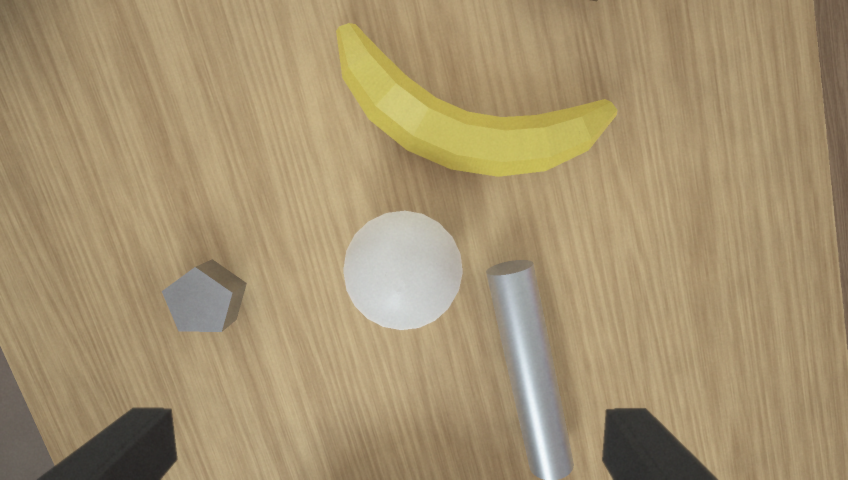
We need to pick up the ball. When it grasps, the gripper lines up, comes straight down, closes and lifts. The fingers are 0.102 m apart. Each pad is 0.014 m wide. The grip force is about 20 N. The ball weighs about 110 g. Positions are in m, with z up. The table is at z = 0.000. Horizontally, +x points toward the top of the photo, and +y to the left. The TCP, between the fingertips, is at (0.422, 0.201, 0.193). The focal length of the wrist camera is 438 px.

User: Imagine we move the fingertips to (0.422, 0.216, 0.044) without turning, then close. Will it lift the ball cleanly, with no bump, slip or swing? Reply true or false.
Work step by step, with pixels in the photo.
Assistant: Open fingertips: (296, 274) and (474, 273)
Their height above the table: 0.044 m
Way in: clear.
The fingers overlap it by 0.026 m from their tips.
Width at the pads: 0.066 m
Once gripped, the pads press on it about 10° from head-on.
Weight: about 110 g
Center of mass: (403, 269), 0.000 m horizontally from the middle of where it's gripped
The pads can hold that.
Answer: true

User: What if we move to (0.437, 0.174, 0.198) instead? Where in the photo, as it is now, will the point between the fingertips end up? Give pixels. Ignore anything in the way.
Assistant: (506, 387)

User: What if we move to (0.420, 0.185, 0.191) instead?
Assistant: (452, 435)

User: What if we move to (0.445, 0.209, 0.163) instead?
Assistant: (367, 303)

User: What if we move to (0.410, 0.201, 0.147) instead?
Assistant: (399, 383)
